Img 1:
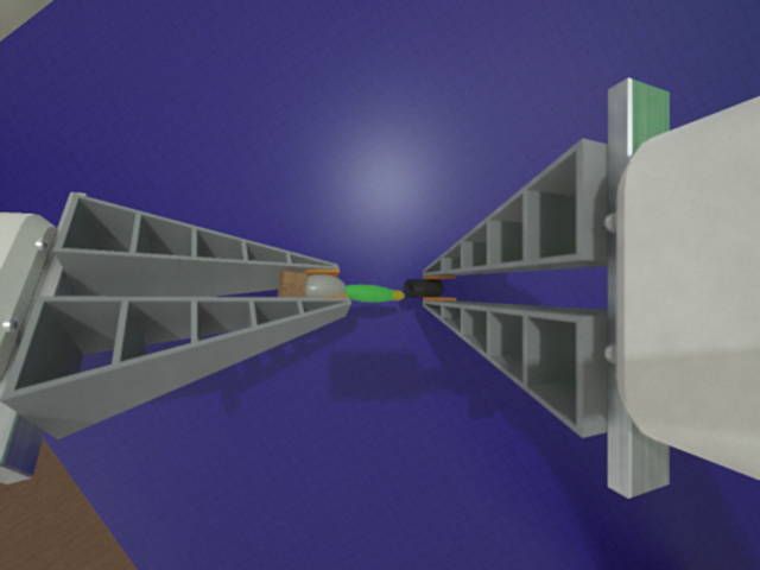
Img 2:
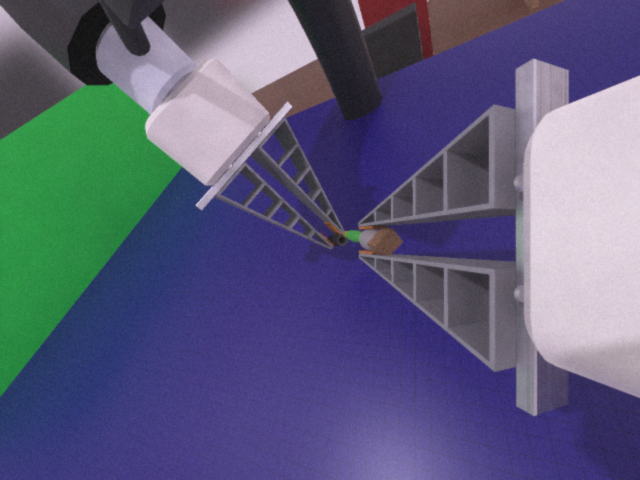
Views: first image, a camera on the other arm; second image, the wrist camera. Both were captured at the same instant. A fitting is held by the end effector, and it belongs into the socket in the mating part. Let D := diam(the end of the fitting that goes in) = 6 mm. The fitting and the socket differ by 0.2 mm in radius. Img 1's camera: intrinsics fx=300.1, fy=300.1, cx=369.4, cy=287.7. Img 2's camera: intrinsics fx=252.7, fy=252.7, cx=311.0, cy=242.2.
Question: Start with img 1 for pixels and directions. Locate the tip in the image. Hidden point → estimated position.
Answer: (403, 295)
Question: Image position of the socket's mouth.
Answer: (408, 288)
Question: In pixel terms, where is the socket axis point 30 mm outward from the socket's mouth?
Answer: (365, 289)
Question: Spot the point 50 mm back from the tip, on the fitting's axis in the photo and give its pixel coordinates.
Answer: (320, 289)
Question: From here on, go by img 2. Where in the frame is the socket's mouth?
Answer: (342, 239)
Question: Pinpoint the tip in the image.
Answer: (345, 233)
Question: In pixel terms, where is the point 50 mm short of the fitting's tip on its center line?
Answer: (373, 240)
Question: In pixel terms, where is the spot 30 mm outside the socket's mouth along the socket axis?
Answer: (356, 239)
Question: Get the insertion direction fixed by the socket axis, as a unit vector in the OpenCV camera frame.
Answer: [-0.28, -0.01, 0.96]
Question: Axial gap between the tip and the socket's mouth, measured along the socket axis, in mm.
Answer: 7 mm
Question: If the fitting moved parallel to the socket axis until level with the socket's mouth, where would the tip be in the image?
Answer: (342, 234)
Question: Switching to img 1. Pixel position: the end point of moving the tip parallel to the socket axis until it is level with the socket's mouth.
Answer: (412, 295)
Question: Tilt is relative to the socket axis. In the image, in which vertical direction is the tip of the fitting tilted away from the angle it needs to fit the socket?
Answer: Down
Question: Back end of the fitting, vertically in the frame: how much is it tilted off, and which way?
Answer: 5°, up
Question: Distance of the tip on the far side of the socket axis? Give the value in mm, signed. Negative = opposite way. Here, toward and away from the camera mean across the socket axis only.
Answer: -3
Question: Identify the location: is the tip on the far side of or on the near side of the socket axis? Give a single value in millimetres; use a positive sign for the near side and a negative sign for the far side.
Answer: +3
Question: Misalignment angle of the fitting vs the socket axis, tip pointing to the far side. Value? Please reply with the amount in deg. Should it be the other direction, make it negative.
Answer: -4
